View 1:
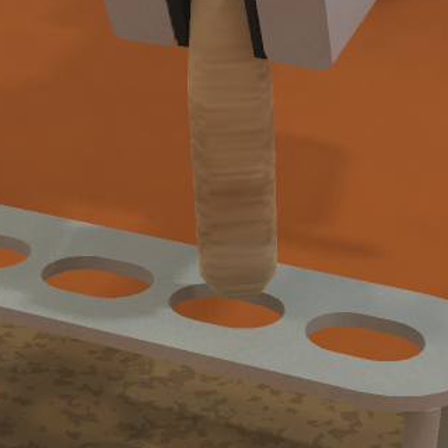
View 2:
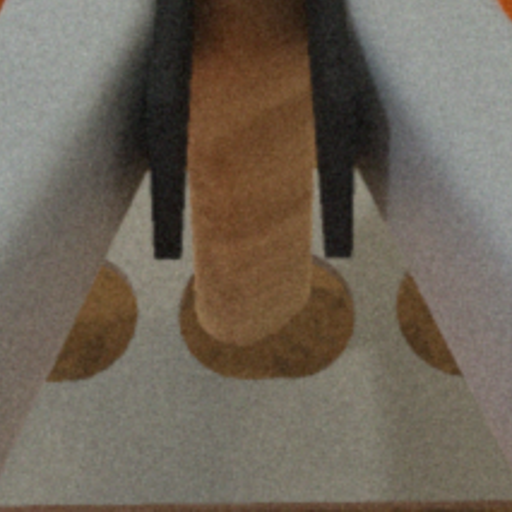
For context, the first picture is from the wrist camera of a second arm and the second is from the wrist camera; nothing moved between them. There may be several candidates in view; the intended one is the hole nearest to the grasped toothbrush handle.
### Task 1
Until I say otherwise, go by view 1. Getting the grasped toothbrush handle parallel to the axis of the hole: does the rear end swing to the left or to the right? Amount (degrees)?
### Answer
right, 4 deg
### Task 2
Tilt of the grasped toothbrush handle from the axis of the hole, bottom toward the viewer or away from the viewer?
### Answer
away
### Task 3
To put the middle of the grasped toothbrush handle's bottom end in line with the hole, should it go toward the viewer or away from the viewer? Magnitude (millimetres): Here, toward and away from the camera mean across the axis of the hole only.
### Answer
toward, 1.0 mm
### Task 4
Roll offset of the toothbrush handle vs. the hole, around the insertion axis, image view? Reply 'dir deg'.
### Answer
ccw 30
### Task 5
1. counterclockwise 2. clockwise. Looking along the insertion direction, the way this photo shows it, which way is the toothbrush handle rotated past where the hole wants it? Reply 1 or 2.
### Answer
1
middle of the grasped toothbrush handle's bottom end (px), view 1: (239, 290)
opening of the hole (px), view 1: (226, 305)
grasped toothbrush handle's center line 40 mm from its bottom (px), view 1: (228, 55)
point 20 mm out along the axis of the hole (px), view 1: (231, 186)
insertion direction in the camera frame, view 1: [-0.07, 0.92, 0.39]
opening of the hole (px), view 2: (266, 312)
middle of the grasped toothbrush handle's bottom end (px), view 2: (253, 319)
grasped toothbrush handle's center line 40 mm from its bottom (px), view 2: (250, 61)
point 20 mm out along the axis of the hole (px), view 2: (265, 229)
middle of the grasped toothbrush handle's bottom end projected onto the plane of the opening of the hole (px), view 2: (254, 328)
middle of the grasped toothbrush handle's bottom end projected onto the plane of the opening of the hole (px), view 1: (239, 302)
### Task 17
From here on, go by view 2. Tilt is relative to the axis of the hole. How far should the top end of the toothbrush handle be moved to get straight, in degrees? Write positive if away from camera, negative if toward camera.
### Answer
-10°
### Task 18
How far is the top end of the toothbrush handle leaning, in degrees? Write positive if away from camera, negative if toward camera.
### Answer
+10°
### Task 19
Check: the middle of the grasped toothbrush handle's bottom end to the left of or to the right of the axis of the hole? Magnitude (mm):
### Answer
left, 1.4 mm
